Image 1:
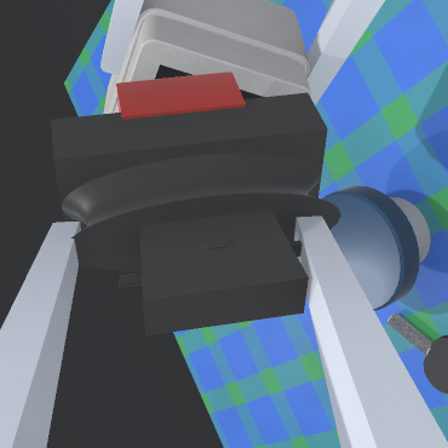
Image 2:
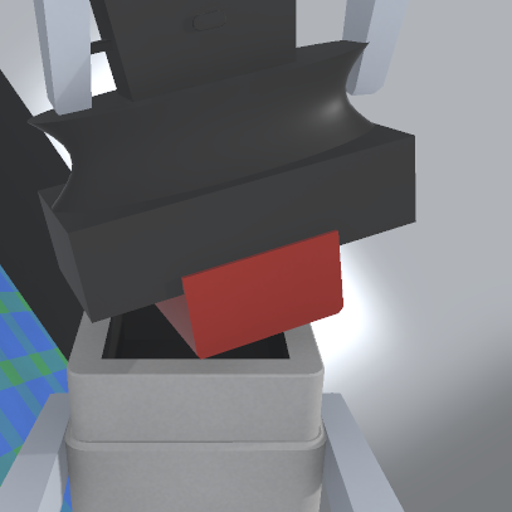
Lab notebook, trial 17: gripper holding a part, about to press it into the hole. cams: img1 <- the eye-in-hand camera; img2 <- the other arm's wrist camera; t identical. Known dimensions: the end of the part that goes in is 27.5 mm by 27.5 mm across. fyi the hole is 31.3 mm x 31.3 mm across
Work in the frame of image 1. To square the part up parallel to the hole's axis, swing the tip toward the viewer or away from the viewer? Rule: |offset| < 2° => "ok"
ok
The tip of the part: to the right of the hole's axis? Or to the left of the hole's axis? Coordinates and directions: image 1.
Left
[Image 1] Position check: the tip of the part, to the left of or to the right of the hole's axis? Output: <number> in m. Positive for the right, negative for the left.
-0.0065
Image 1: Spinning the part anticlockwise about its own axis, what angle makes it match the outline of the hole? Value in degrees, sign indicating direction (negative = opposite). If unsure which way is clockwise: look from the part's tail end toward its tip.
-20
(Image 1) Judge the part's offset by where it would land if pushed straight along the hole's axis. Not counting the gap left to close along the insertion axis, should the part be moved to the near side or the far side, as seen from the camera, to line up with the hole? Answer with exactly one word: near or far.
far
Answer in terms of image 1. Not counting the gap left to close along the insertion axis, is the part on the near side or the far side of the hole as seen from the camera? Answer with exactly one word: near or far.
near
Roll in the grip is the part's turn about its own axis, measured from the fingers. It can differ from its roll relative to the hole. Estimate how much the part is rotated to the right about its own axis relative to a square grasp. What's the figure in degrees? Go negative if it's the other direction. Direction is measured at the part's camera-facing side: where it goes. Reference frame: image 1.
0
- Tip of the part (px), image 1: (175, 123)
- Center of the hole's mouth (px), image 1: (201, 137)
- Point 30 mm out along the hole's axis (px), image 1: (203, 211)
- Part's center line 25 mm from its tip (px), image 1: (192, 186)
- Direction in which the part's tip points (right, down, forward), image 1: [-0.17, -0.65, 0.74]
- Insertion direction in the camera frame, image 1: [-0.01, -0.65, 0.76]
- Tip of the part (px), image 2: (241, 307)
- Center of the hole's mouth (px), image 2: (195, 318)
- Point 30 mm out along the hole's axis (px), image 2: (195, 161)
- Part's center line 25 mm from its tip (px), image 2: (221, 175)
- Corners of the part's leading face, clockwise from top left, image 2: (154, 303), (274, 265), (338, 313), (201, 359)
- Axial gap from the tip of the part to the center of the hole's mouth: 0.0044 m
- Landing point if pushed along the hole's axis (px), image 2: (240, 329)
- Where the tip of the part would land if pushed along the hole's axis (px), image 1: (175, 113)
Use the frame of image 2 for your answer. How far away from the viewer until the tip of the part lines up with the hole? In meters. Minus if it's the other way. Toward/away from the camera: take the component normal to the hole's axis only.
+0.0043
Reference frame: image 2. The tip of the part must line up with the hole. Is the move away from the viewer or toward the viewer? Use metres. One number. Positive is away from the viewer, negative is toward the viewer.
+0.0043
